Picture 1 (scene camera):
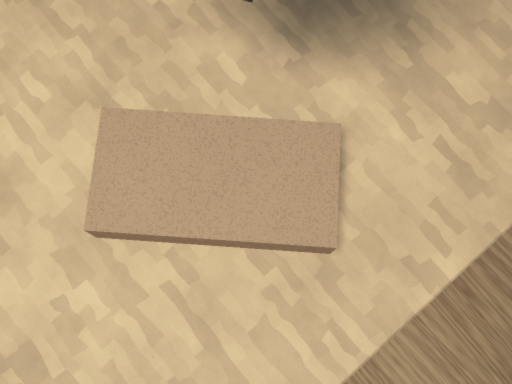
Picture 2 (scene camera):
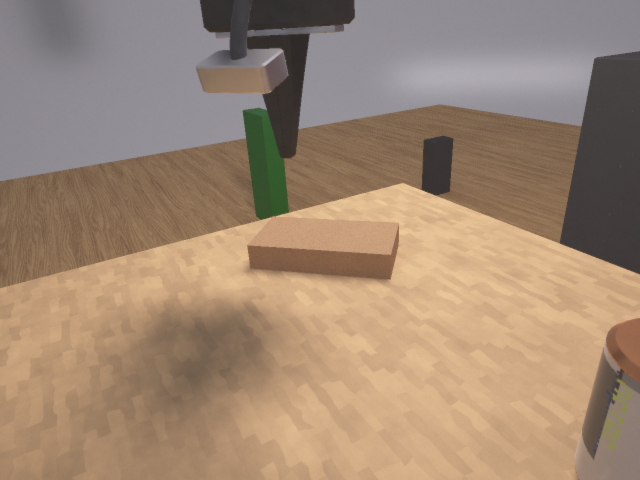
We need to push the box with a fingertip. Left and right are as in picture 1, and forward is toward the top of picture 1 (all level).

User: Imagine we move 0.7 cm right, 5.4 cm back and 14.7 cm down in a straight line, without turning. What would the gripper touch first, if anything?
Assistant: The box
